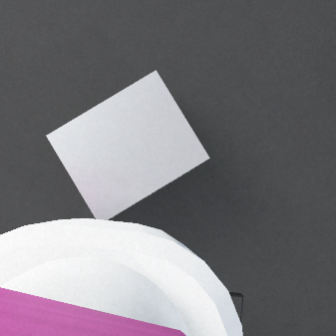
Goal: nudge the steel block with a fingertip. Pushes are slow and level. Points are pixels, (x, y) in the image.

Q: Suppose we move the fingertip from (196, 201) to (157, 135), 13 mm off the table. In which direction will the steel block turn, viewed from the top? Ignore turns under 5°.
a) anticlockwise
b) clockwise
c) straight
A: a
